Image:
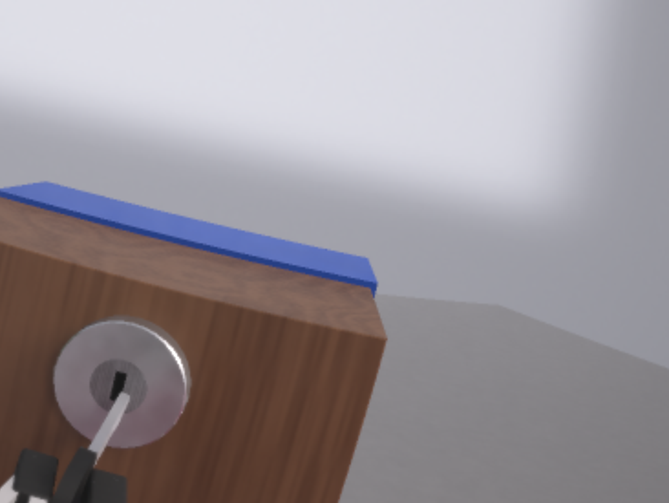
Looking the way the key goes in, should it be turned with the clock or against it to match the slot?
Against it
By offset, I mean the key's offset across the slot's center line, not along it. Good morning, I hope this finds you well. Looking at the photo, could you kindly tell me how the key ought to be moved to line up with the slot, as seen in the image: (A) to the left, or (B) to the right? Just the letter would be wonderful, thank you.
A
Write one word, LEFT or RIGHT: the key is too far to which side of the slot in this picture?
RIGHT
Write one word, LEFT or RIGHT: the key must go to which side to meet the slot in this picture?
LEFT
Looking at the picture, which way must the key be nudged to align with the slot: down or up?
Up
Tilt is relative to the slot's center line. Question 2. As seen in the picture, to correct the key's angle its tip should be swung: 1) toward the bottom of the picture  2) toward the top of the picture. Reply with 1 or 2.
1
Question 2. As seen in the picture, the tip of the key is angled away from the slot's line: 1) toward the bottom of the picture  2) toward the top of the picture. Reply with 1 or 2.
2
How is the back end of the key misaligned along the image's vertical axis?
Tilted down
